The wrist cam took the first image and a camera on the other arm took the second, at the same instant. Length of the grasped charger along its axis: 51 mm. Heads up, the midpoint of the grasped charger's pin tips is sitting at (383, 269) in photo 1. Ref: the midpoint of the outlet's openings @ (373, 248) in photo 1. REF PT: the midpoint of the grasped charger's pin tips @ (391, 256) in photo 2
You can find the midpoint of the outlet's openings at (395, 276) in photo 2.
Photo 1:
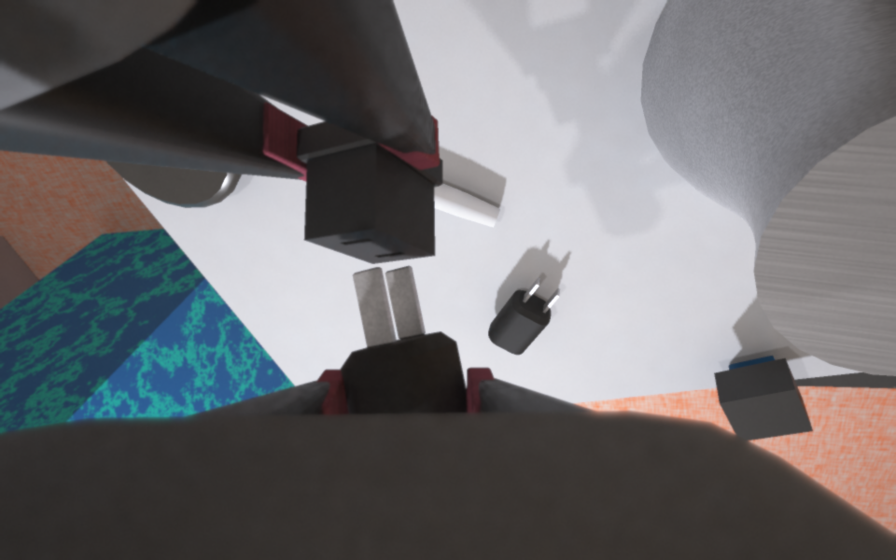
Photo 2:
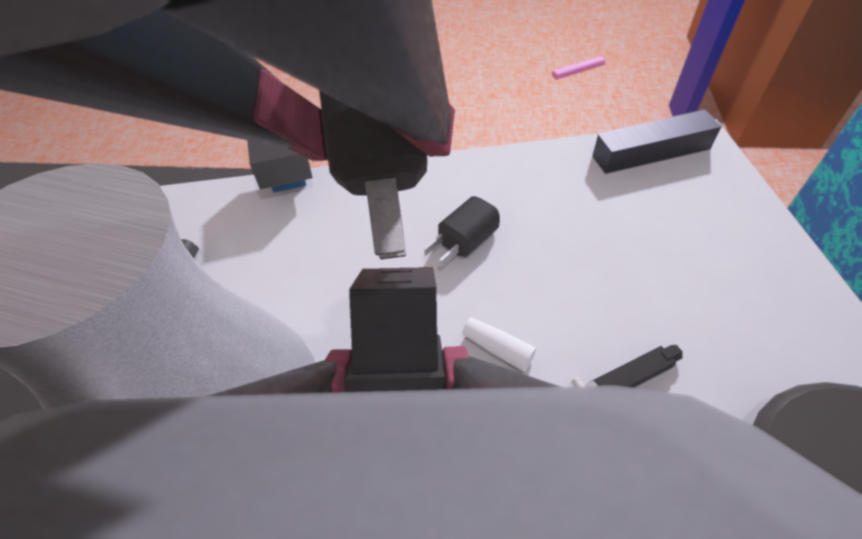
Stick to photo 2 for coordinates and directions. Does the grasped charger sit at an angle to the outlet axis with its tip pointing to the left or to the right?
Right

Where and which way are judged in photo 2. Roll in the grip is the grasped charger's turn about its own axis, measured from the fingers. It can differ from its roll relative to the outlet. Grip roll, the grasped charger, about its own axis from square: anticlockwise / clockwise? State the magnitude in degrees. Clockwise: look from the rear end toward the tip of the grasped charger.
27 degrees anticlockwise

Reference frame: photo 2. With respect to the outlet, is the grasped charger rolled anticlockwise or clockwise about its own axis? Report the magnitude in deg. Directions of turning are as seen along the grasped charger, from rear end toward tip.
1 degree anticlockwise

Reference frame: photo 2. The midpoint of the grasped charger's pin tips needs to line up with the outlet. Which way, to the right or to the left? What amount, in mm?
0.7 mm right

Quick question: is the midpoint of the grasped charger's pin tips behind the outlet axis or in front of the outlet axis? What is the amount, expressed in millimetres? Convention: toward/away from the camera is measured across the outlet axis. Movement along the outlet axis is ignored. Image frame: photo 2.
2.5 mm behind

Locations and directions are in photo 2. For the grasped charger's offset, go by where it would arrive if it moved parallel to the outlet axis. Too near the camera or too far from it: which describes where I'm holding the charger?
Too far from it.

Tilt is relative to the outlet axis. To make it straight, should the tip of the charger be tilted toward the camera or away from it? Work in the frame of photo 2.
The tip should be tilted 12° away from the camera.
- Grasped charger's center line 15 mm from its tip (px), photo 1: (397, 337)
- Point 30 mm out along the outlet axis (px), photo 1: (372, 393)
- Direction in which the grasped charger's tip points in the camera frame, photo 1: [-0.21, -0.98, 0.05]
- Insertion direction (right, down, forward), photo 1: [-0.02, -0.98, 0.19]
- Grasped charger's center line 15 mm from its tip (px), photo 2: (382, 188)
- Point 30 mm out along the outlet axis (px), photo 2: (391, 131)
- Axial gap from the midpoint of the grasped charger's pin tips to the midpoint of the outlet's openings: 4.1 mm
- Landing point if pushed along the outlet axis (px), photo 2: (392, 274)
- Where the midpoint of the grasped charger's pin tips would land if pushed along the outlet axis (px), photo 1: (383, 250)

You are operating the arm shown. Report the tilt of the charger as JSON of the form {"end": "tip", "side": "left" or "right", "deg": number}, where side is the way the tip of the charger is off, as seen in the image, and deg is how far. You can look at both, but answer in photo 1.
{"end": "tip", "side": "left", "deg": 12}

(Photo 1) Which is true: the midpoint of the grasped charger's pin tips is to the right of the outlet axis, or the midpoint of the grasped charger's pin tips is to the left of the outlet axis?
Right

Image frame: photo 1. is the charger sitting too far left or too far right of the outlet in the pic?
too far right
